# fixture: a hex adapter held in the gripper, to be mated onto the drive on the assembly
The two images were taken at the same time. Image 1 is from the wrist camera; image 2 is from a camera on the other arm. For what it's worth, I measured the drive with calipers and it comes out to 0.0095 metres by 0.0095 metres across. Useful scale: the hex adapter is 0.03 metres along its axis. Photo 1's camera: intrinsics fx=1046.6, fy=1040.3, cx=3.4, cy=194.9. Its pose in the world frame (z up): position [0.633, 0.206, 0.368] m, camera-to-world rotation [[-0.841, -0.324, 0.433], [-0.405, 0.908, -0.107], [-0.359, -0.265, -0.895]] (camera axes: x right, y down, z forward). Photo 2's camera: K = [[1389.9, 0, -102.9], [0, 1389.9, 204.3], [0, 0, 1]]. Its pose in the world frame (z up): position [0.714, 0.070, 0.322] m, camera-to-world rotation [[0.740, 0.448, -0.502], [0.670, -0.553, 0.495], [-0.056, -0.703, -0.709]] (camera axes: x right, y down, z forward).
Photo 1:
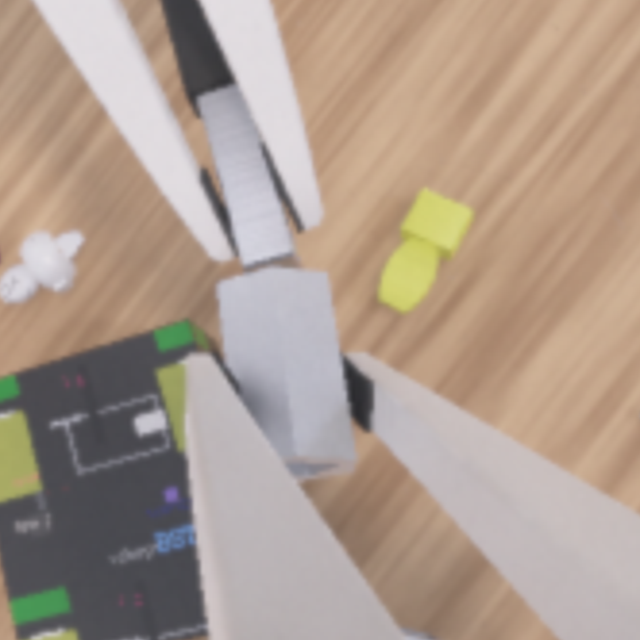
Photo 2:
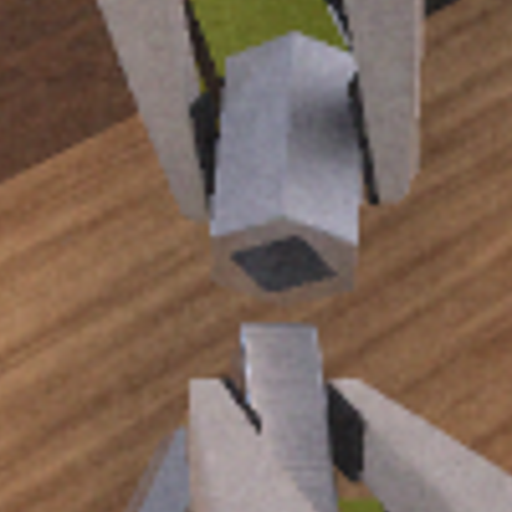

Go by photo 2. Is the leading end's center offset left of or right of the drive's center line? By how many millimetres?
right, 2.1 mm
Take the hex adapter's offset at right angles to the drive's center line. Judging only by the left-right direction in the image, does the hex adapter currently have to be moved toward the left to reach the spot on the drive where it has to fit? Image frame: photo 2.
Yes
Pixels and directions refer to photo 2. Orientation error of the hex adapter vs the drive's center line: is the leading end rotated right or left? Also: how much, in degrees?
left, 7°
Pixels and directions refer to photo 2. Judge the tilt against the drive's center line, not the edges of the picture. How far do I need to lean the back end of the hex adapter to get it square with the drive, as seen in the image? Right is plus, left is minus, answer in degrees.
-7°
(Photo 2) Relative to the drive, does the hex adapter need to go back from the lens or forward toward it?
Back from the lens, 7.8 mm.
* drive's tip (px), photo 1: [273, 270]
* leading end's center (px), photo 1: [271, 287]
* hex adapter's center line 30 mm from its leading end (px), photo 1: [295, 468]
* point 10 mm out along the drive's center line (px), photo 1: [288, 323]
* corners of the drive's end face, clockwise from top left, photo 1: [246, 269], [293, 256], [300, 272], [255, 284]
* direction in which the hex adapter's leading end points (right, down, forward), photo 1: [-0.01, -0.90, 0.44]
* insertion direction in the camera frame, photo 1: [-0.13, -0.87, 0.48]
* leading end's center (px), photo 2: [283, 265]
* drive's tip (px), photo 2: [273, 339]
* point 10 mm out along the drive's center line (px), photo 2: [266, 273]
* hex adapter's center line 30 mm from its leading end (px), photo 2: [293, 84]
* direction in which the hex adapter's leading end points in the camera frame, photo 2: [-0.20, 0.80, -0.56]
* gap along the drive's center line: 6.0 mm
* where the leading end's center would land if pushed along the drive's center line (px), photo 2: [287, 306]
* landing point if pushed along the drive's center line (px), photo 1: [262, 255]
